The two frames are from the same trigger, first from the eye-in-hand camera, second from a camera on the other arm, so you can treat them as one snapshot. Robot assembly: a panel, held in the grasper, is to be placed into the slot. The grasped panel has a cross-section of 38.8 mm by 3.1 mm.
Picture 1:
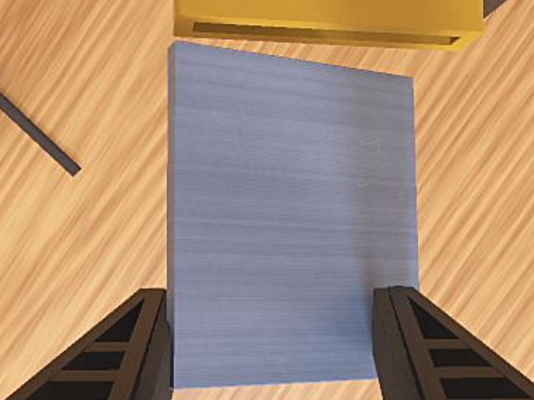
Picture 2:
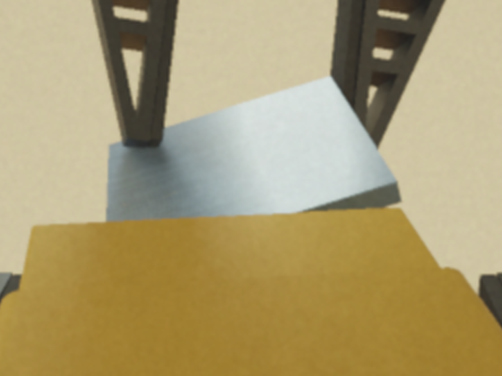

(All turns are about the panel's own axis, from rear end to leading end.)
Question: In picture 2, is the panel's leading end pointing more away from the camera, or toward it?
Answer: Toward
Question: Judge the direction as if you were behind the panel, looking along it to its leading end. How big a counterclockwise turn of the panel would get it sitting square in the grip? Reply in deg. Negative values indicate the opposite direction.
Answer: 26.4
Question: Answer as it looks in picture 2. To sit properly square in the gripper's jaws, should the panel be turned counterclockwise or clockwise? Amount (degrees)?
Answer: Clockwise, 26.4°
